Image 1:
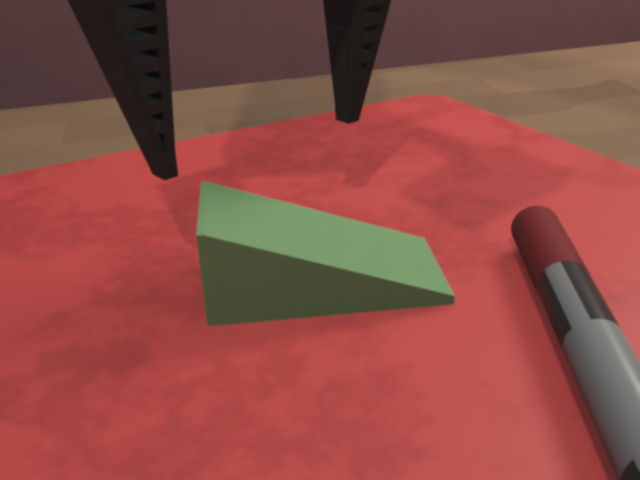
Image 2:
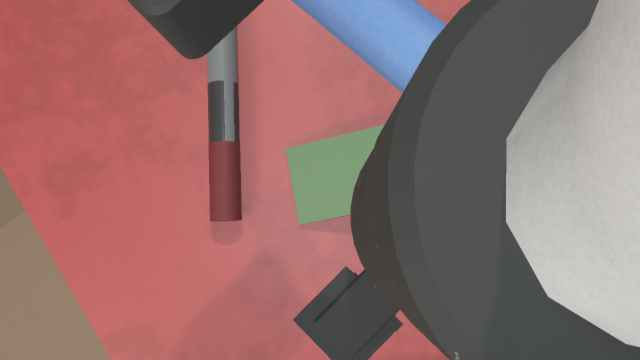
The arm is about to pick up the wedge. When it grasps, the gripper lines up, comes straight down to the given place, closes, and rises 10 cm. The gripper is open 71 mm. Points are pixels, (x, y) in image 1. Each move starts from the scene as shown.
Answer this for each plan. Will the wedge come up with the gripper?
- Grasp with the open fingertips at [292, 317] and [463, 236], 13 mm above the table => No
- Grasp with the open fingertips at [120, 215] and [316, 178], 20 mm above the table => No
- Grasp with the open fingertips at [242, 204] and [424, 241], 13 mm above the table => No
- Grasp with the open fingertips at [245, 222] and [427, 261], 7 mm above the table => No
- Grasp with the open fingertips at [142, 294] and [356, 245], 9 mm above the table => No
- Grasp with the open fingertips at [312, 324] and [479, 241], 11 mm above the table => No
